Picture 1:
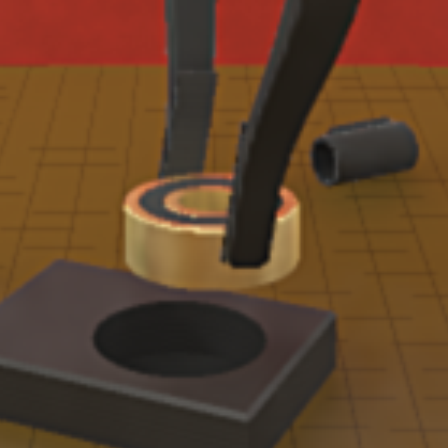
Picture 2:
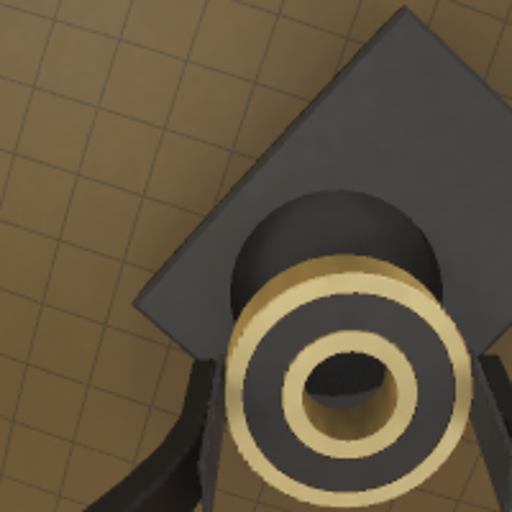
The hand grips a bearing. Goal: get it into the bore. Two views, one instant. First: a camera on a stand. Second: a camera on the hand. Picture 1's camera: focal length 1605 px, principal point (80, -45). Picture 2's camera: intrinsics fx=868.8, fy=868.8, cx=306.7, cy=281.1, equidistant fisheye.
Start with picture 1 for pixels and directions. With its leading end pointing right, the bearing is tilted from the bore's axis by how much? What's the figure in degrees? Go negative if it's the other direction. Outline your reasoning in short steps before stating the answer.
Leading end at (211, 257)
10 mm back along its center line: (210, 215)
If it were straight, that would be at (211, 215)
The difference has a component of 0.5 px left
At about 4.52 px/mm, that's 0.5 / 4.52 = 0.1 mm
Its rear end leans asin(0.1 / 10) = 1° that way, so its leading end points right
So: +1
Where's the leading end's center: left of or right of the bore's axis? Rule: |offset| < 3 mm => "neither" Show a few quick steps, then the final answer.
Leading end at (211, 257), bore at (179, 337)
Gap along the axis ≈ 18.1 mm
Pushed straight in, it lands at (211, 332)
Its miss has a component of 32.0 px right
Scale that way ≈ 4.46 px/mm
Offset = 32.0 / 4.46 = 7.2 mm
So: Right
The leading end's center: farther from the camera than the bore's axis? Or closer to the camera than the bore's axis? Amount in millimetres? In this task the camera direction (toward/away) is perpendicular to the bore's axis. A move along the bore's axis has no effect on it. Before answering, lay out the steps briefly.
Picture 1: leading end at (211, 257), bore at (179, 337)
Picture 2: leading end at (342, 368), bore at (336, 296)
Let g be the gap along the axis, d the offset away from picture 1's camera, and s the offset to the right in picture 1
s ≈ 7.2 mm
In picture 1 it looks 17.5 mm out along the axis: 0.9 g + 0.44 d = 17.5
In picture 2 it looks -1.1 mm across the axis (right is positive): 0.87 d - 0.49 s = -1.1
Solving: g = 18.1 mm, d = 2.8 mm
So: 2.8 mm farther
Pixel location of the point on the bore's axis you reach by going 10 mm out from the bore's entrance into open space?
(179, 296)
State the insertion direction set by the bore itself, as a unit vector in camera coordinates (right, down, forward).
[0.02, 0.98, 0.21]
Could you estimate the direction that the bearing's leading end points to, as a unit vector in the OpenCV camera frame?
[0.03, 0.98, 0.18]
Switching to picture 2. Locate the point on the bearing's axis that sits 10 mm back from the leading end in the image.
(348, 389)
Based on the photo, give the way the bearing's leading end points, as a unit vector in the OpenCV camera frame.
[-0.05, -0.23, 0.97]
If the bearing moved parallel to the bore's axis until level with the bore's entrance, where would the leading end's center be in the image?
(337, 336)
